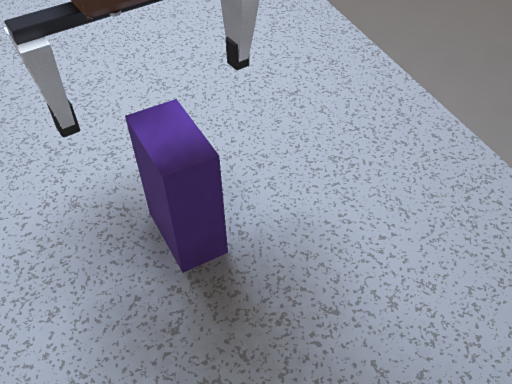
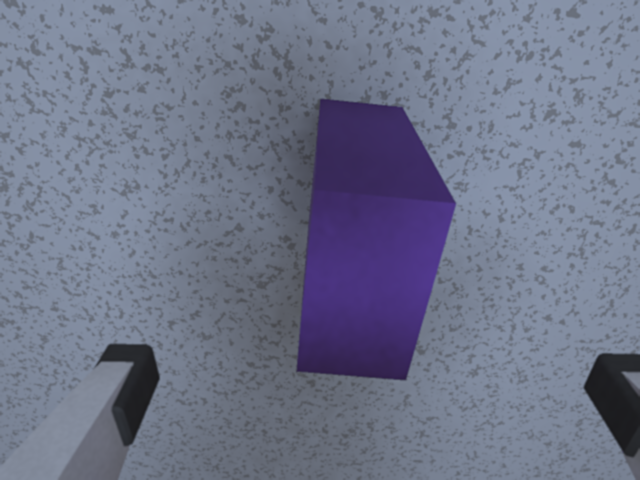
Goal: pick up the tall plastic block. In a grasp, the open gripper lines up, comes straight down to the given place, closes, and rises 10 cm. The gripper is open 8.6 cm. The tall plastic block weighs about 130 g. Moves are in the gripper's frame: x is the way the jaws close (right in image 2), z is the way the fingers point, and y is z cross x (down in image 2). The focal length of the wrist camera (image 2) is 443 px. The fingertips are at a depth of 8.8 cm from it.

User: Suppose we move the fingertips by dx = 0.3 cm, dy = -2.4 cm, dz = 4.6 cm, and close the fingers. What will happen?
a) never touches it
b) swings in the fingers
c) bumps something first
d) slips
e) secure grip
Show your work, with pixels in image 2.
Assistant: Open fingertips: (209, 163) and (539, 169)
Their height above the table: 6.2 cm
Way in: clear.
The fingers overlap it by 2.1 cm from their tips.
Width at the pads: 3.1 cm
Once gripped, the pads press on it head-on.
Weight: about 130 g
Center of mass: (357, 219), 2.7 cm horizontally from the middle of where it's gripped
The pads can hold that.
Answer: e

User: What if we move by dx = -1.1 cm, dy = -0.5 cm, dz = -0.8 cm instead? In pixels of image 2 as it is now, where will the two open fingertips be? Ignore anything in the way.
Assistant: (75, 373) and (557, 383)
